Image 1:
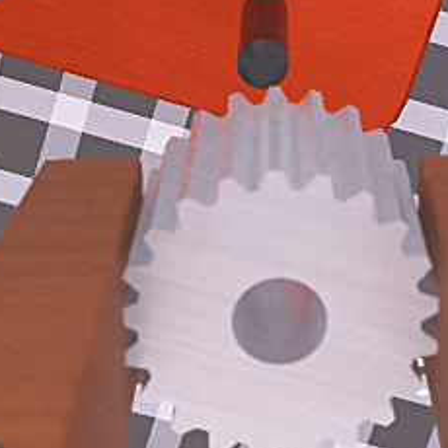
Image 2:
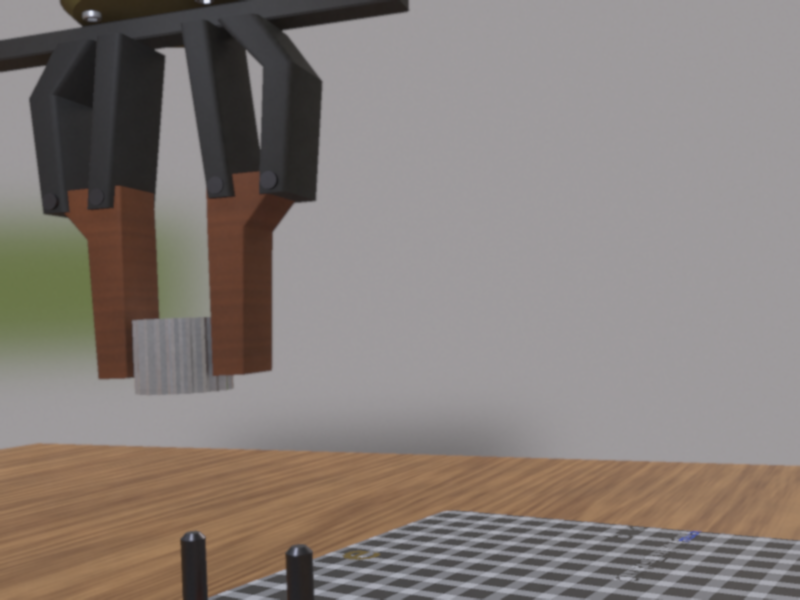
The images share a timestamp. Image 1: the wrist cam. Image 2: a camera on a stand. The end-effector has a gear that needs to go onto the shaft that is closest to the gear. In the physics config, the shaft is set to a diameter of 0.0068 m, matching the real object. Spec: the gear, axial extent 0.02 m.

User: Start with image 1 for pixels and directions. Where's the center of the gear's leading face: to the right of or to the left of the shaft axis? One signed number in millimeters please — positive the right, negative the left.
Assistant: 2.1
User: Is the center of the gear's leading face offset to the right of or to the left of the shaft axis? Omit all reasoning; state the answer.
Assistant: right
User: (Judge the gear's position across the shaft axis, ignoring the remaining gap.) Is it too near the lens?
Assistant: No
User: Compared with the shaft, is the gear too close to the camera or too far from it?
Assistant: Too far
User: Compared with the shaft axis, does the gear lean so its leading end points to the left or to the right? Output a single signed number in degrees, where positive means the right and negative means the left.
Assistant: 0
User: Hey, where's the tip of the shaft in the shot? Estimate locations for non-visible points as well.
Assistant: (262, 67)
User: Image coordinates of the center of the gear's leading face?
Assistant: (279, 215)
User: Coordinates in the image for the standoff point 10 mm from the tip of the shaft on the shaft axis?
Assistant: (261, 94)
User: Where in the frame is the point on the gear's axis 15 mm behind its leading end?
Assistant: (279, 291)
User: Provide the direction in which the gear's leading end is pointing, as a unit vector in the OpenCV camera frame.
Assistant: [-0.03, -0.22, 0.97]
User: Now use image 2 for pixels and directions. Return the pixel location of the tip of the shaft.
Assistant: (192, 532)
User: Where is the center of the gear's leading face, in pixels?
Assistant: (184, 391)
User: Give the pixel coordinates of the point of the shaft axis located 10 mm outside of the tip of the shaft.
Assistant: (191, 495)
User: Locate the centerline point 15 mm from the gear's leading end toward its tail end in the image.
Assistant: (182, 336)
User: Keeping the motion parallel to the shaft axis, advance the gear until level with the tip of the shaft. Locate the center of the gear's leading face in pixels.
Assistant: (190, 530)
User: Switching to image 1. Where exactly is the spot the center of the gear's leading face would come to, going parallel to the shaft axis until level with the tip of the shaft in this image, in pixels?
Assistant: (279, 85)
